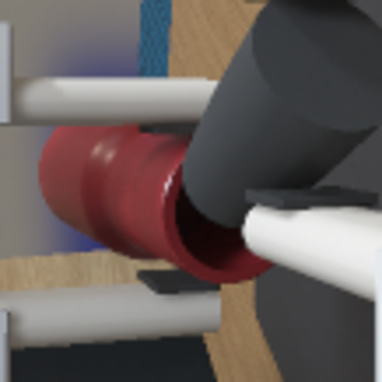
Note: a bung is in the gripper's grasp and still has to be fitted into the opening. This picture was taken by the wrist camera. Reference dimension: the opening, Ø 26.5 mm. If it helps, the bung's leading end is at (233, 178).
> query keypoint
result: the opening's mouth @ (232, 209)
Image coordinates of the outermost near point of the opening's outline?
(176, 195)
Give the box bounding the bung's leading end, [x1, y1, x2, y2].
[182, 131, 282, 228]
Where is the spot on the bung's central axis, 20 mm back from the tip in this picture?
(272, 129)
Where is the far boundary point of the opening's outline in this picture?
(285, 222)
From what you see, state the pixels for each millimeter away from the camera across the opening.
4.2
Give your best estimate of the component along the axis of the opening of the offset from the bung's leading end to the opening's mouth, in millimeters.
15
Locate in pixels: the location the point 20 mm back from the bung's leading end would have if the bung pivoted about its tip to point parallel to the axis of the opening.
(276, 187)
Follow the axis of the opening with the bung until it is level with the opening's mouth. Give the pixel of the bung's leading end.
(205, 172)
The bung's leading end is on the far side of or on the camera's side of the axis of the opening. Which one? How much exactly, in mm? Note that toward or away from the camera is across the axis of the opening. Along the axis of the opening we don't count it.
8 mm to the camera's side
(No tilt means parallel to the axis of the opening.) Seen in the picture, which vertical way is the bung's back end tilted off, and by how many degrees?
Up, 30°
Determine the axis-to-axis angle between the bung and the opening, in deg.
31
